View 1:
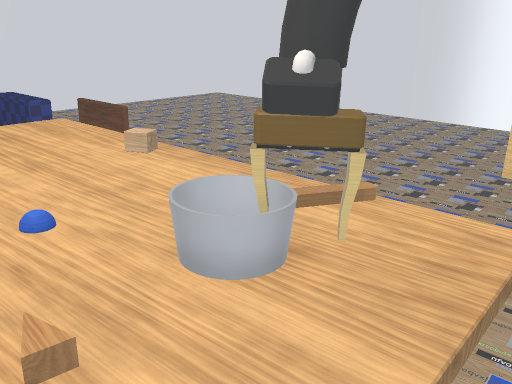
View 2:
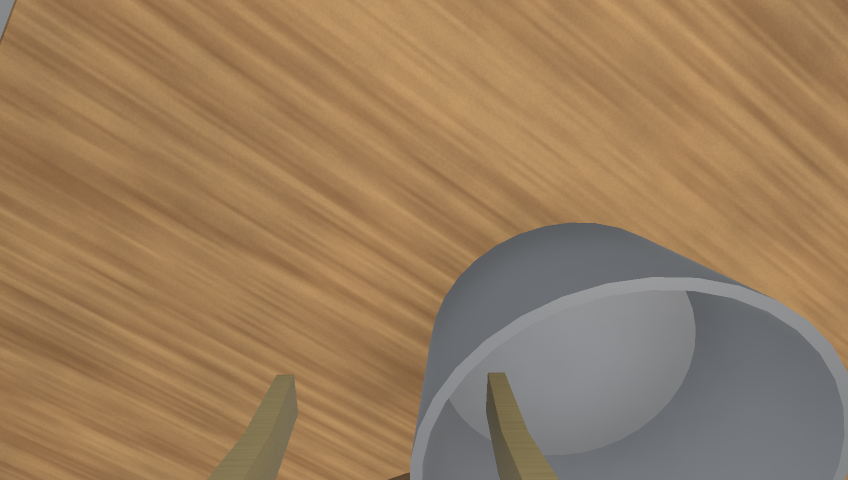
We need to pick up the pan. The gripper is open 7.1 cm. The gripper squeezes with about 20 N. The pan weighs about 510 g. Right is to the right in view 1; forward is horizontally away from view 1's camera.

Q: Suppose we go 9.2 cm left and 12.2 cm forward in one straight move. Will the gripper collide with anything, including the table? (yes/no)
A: yes
